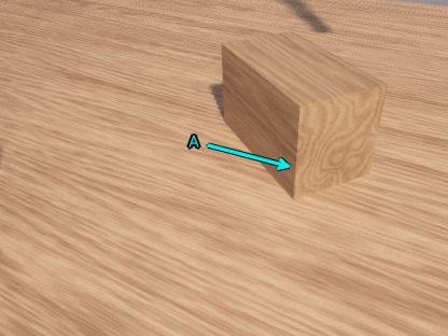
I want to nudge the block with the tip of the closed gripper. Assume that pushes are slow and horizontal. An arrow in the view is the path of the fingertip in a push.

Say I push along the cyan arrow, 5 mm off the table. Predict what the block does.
It slides, and turns counterclockwise by about 15° (seen from above).

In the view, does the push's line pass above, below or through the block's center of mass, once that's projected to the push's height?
Below it

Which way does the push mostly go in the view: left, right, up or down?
right

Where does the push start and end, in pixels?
From (208, 145) to (287, 166)
